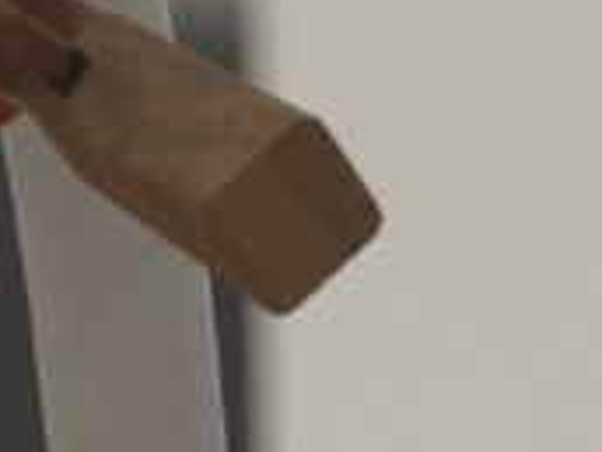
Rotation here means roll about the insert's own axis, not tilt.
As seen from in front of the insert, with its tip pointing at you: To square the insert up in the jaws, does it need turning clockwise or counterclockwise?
Counterclockwise
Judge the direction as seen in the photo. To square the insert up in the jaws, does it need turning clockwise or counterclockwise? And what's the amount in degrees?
19° counterclockwise
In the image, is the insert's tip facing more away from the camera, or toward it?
Toward
